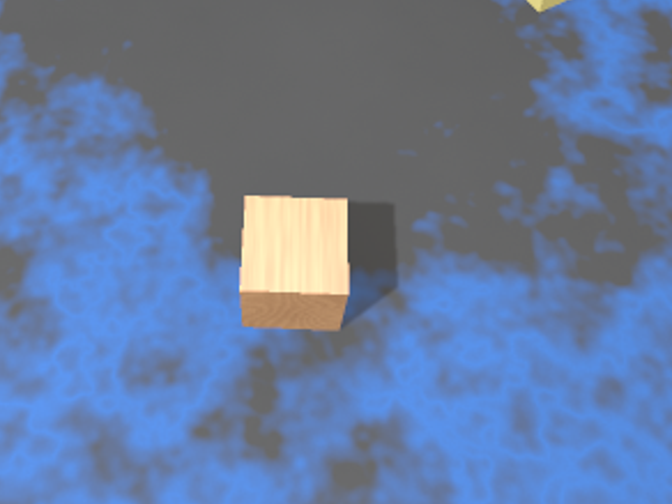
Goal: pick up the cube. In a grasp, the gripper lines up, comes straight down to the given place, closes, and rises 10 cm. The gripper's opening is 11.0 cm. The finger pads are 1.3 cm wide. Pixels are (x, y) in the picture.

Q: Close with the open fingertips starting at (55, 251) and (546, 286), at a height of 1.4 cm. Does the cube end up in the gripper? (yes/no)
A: yes
